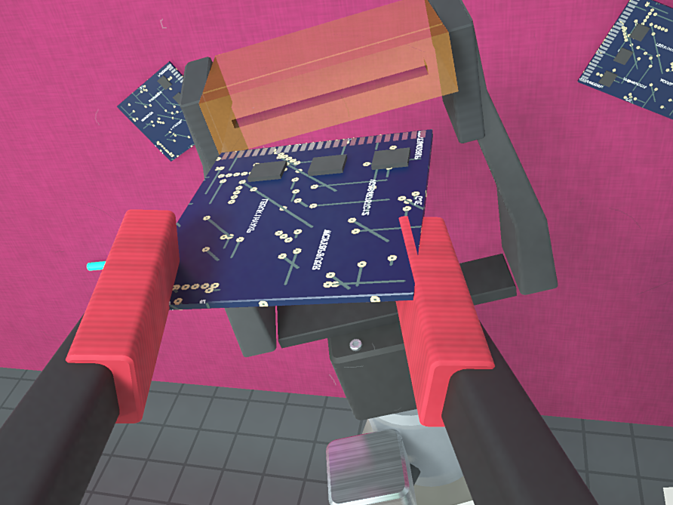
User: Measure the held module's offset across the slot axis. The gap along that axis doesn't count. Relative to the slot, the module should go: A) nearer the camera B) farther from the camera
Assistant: A
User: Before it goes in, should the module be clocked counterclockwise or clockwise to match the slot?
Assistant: counterclockwise
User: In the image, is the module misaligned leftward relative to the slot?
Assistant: Yes
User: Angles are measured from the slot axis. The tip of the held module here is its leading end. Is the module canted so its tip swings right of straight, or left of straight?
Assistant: Right
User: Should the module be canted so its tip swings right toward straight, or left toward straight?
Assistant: Left
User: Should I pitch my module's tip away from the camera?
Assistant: Yes.
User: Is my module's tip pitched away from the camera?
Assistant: No.
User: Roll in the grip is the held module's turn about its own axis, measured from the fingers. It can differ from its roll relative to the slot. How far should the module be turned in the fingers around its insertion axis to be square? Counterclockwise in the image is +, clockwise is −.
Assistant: -15.2°
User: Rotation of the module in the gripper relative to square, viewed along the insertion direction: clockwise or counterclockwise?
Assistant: Counterclockwise
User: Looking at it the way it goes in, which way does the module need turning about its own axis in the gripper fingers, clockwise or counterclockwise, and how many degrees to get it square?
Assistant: 15.2° clockwise
